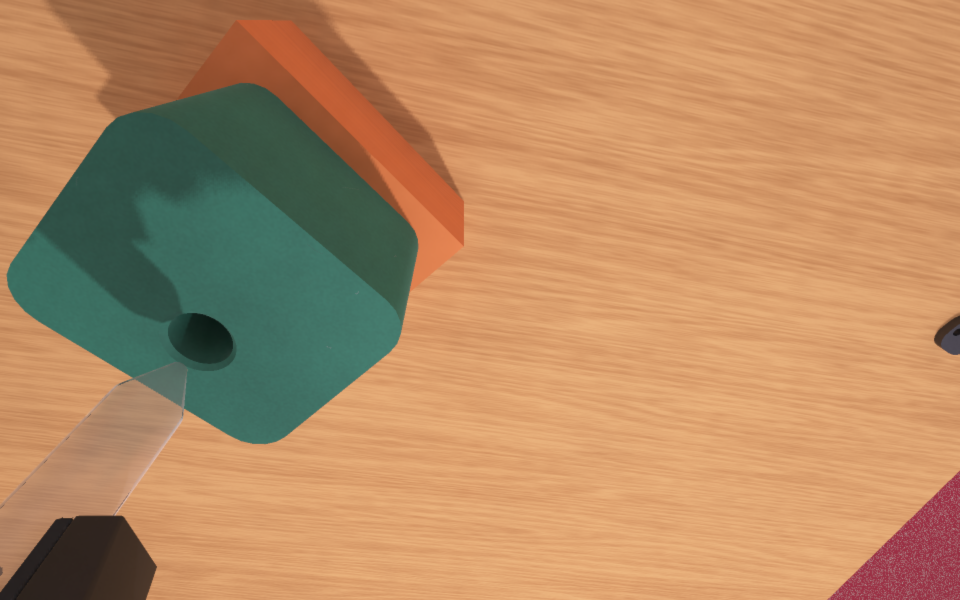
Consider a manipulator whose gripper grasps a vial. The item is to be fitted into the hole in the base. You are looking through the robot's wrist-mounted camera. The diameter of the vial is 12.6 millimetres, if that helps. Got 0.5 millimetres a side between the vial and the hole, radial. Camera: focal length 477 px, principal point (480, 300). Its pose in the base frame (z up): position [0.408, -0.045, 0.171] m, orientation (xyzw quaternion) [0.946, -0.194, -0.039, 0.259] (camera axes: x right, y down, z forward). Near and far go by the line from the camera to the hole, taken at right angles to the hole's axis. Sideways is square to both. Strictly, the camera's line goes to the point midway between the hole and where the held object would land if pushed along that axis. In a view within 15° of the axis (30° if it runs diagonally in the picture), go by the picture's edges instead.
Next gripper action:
It's lined up and straight, so slide it straight in.
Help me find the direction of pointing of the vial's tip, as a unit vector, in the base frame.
[0.00, 0.00, -1.00]
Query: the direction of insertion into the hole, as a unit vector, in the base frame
[0.00, 0.00, -1.00]
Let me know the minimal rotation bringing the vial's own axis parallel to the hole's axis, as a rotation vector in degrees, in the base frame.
[0, 0, 0]
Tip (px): (179, 368)
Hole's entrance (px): (198, 342)
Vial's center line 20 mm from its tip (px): (115, 444)
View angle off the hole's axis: 44°
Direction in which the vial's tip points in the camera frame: [-0.03, -0.50, 0.86]
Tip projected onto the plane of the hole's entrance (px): (199, 342)
